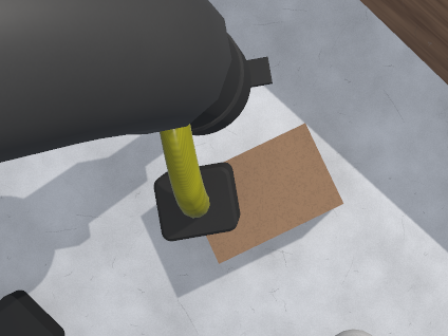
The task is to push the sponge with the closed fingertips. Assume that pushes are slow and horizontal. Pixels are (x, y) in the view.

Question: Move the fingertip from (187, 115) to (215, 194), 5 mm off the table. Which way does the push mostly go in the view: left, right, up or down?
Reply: down

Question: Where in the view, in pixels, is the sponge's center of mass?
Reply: (263, 191)

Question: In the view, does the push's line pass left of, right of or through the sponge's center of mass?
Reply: Left of it

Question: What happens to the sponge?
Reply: It slides, and turns counterclockwise by about 20° (seen from above).
